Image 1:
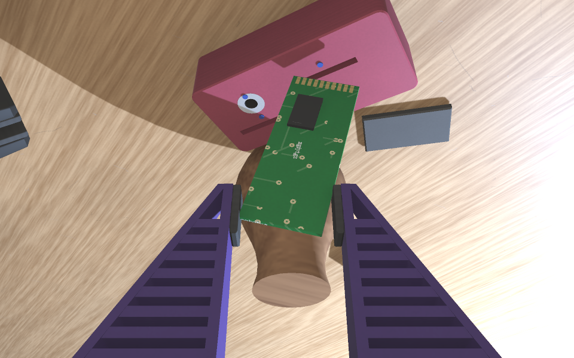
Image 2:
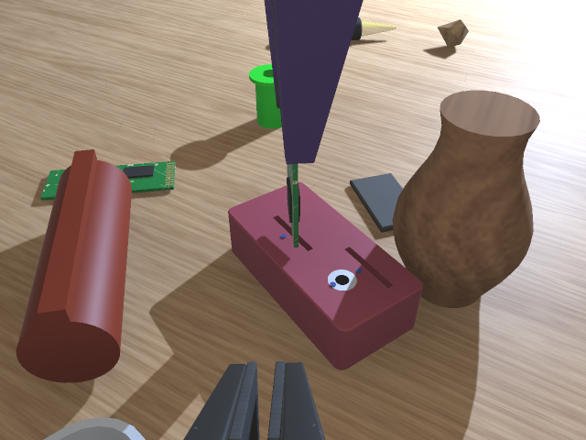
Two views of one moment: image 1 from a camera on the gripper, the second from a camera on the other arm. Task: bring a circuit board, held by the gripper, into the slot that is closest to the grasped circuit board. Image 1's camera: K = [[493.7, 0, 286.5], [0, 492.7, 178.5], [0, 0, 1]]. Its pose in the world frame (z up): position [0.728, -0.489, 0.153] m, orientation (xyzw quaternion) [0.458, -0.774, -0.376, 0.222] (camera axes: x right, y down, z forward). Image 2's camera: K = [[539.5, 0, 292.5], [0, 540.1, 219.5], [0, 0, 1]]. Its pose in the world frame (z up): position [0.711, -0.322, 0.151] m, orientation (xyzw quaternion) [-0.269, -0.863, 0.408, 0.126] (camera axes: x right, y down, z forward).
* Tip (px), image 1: (326, 82)
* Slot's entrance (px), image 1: (325, 72)
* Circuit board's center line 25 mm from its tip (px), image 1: (309, 133)
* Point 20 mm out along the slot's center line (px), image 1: (328, 114)
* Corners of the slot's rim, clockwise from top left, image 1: (293, 82), (355, 56), (358, 61), (296, 87)
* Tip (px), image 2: (293, 222)
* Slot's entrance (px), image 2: (292, 232)
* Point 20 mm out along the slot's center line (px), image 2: (292, 188)
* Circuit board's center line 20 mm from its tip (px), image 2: (292, 187)
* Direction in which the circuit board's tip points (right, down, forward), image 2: [0.01, 0.59, 0.81]
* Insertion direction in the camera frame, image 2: [0.00, 0.77, 0.64]
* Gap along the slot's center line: 5 mm
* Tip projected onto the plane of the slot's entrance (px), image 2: (293, 232)
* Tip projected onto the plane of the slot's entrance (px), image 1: (325, 73)

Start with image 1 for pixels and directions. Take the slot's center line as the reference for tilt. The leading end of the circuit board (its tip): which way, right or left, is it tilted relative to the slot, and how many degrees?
Right, 14°

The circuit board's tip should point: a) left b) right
a

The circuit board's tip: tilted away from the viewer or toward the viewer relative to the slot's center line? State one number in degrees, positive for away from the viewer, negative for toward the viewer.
4

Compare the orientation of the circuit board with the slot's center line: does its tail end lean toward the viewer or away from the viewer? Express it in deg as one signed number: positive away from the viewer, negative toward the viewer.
-4

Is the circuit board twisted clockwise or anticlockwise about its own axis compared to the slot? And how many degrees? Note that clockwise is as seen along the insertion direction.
29° clockwise

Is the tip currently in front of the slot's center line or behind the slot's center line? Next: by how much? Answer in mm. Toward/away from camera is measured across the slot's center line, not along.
0 mm

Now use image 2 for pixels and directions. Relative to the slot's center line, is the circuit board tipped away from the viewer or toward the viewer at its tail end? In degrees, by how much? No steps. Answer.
15° toward

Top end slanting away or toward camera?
toward
